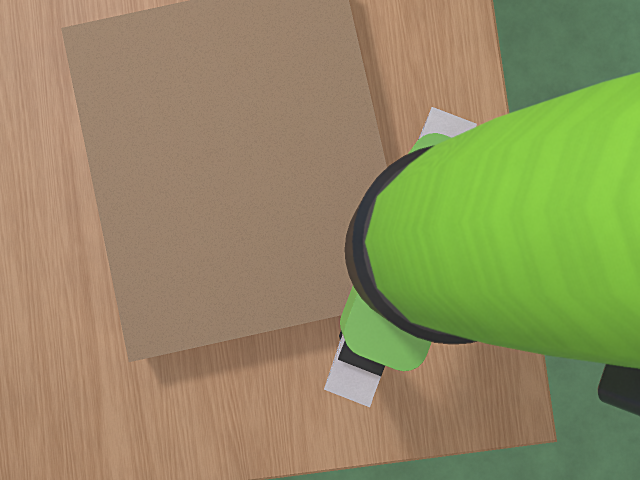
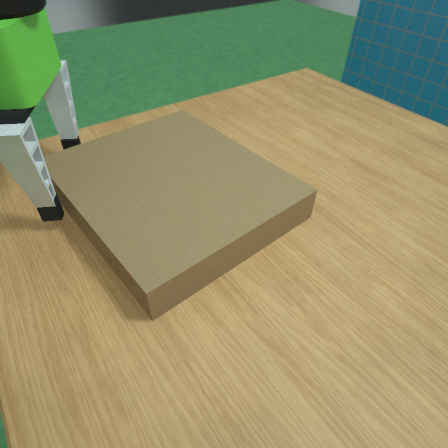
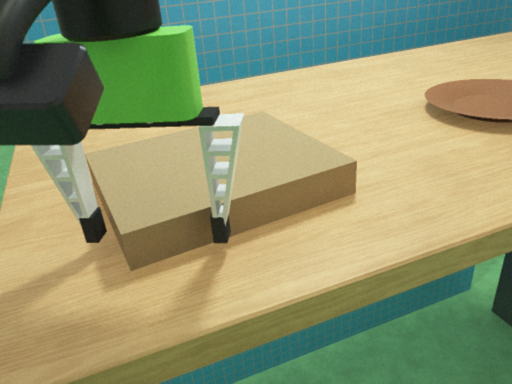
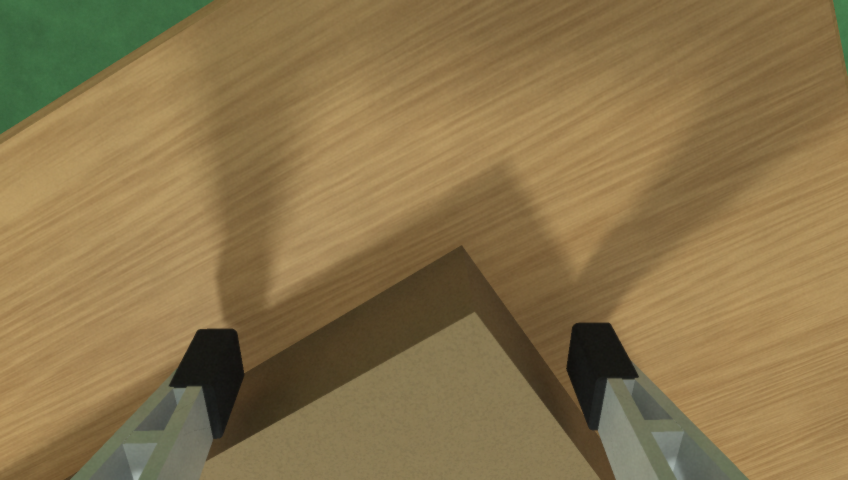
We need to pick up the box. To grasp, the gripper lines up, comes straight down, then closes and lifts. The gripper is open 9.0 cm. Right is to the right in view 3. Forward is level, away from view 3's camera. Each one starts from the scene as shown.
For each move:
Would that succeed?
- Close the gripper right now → No
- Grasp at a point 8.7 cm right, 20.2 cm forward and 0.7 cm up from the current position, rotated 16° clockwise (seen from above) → No
